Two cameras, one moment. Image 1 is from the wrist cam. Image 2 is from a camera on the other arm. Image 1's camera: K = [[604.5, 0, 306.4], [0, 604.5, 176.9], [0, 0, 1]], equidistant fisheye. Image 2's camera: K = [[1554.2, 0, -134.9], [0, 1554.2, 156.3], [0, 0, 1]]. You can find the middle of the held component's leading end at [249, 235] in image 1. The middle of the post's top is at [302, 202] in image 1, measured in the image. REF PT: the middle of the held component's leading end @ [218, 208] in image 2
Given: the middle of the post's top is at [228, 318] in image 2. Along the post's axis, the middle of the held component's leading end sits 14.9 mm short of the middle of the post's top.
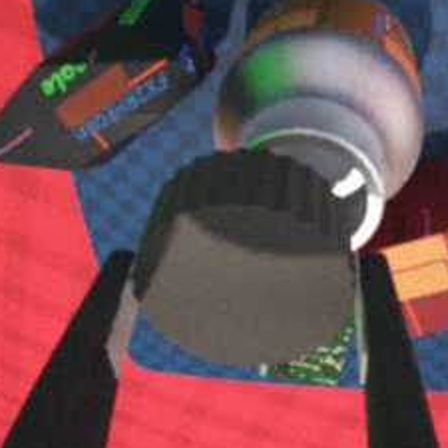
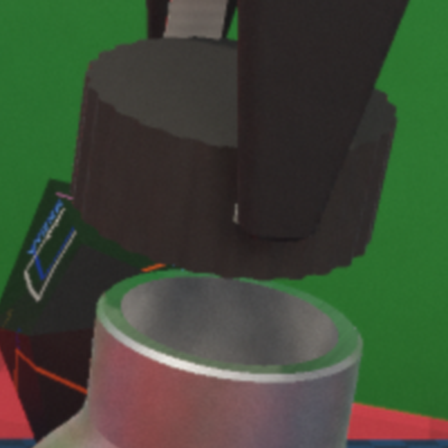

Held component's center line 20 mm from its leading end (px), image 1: [243, 291]
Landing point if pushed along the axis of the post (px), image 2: [207, 290]

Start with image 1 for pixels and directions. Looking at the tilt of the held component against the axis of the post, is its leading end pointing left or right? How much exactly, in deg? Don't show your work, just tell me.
Left, 6°

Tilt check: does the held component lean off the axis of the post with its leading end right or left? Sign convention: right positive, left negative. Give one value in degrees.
-6
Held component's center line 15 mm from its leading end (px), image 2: [232, 126]

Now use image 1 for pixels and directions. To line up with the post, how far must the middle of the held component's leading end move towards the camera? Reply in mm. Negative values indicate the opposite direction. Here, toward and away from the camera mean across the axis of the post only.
2.9

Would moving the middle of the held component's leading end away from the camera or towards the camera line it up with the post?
Towards
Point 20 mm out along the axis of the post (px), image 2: [244, 203]
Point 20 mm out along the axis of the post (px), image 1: [292, 250]
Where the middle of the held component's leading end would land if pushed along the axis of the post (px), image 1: [260, 200]
